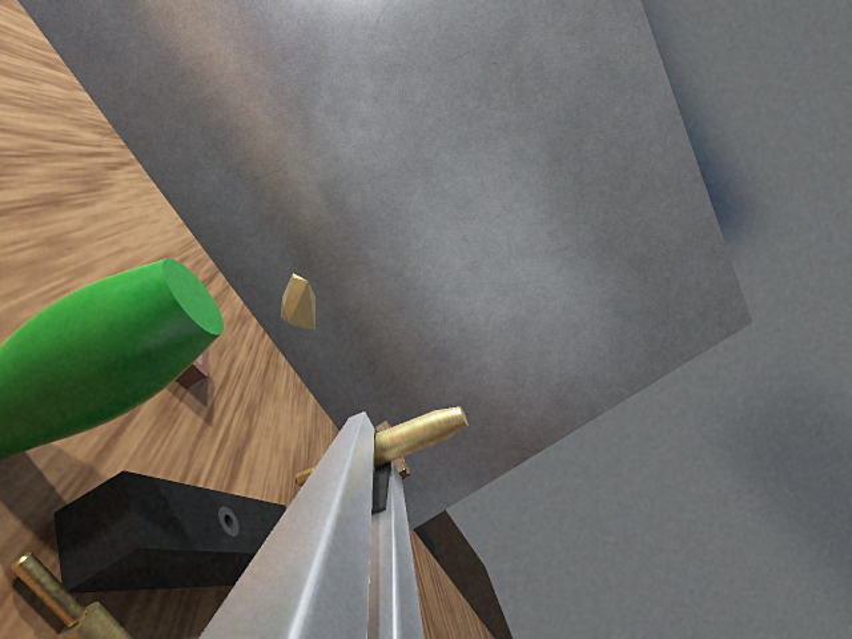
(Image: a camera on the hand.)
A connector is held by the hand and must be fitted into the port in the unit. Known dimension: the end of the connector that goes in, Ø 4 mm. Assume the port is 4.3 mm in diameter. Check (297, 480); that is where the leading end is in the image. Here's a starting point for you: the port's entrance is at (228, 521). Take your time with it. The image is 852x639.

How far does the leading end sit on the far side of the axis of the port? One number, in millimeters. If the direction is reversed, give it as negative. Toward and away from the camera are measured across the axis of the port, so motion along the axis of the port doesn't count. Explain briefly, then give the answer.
Leading end at (297, 480), port at (228, 521)
Gap along the axis ≈ 23.8 mm
Pushed straight in, it lands at (227, 523)
Its miss has a component of 2.1 px nearer to the camera
Scale that way ≈ 1.8 px/mm
Offset = 2.1 / 1.8 = 1.2 mm
=> -1.2
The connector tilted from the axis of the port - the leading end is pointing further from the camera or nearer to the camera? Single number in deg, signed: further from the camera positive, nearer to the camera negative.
7
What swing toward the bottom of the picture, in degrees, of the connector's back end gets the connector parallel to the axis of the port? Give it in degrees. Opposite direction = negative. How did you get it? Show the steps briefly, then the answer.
Leading end at (297, 480)
50 mm back along its center line: (457, 418)
If it were straight, that would be at (445, 390)
The difference has a component of 29.5 px toward the bottom of the picture
At about 3.59 px/mm, that's 29.5 / 3.59 = 8.2 mm
Its back end leans asin(8.2 / 50) = 9° that way, so its leading end points toward the top of the picture
=> -9
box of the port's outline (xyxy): [224, 514, 233, 528]
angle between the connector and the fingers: 90°
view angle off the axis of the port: 63°
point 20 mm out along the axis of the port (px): (287, 485)
